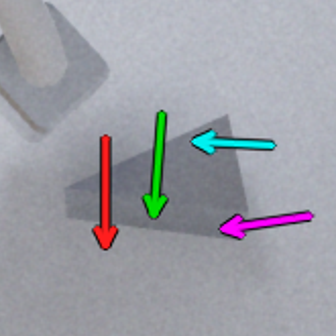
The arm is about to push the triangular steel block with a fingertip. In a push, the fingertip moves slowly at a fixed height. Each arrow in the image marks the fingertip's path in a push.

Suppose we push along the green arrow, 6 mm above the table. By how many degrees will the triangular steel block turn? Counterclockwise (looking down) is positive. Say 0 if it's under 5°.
29
